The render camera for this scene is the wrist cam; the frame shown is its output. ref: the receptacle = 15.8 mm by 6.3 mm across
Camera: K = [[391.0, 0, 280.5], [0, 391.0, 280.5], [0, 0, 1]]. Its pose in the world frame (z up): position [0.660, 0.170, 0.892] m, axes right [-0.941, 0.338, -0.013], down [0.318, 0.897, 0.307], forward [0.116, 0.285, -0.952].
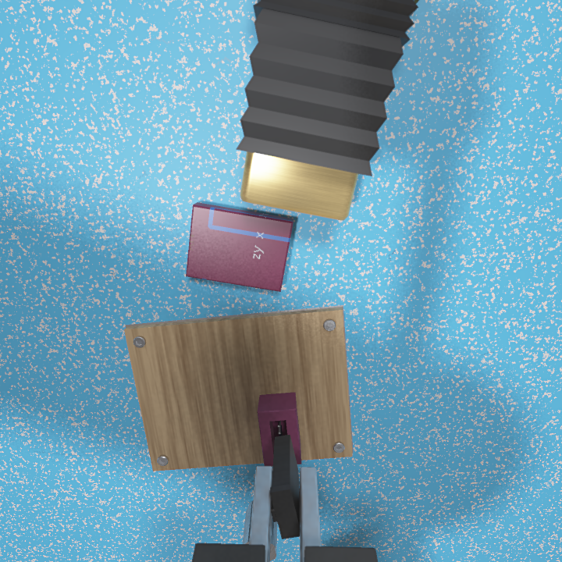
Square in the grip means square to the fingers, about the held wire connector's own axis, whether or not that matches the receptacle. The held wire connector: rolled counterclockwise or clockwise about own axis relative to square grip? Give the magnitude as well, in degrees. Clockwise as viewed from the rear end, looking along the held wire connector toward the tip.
12° counterclockwise
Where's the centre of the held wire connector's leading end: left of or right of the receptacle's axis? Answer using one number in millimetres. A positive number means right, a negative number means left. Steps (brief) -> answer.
Tip at (286, 453), receptacle at (279, 439)
Gap along the axis ≈ 10.1 mm
Pushed straight in, it lands at (286, 436)
Its miss has a component of 7.1 px right
Scale that way ≈ 2.64 px/mm
Offset = 7.1 / 2.64 = 2.7 mm
So: 2.7
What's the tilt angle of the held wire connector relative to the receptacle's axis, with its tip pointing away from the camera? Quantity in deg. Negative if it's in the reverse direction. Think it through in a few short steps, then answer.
If it were straight, the held wire connector would be seen about 37° from end-on
It's seen about 37° from end-on
Its rear end leans 37 - 37 = 0°
So: 0
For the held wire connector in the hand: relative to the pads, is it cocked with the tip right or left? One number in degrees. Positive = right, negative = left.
0
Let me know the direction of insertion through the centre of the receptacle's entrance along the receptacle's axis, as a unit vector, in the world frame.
[0.02, 0.08, -1.00]
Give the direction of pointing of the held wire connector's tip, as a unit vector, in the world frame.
[0.02, 0.08, -1.00]
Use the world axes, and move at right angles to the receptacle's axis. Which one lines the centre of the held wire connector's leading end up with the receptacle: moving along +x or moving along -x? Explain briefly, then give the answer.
Move right ≈ -2.7 mm, along [-0.93, 0.36, 0.01]
Move farther from the camera ≈ 1.4 mm, along [0.36, 0.93, 0.08]
x: -2.7 × -0.93 + 1.4 × 0.36 = 3.0 mm
So: +x
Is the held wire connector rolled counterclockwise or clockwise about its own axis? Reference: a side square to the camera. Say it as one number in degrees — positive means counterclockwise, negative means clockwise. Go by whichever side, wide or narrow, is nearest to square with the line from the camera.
12
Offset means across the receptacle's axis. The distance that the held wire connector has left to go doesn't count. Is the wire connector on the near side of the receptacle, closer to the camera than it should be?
Yes
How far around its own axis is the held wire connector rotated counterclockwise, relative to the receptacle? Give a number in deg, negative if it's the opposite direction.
6
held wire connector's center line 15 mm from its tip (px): (286, 484)
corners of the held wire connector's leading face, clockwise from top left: (274, 436), (290, 433), (298, 470), (283, 472)
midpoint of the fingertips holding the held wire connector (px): (285, 483)
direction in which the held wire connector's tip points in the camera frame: [0.02, -0.23, 0.97]
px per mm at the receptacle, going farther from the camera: 2.3
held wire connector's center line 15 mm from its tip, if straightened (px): (286, 484)
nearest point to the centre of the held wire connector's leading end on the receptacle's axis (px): (279, 456)
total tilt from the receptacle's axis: 0°
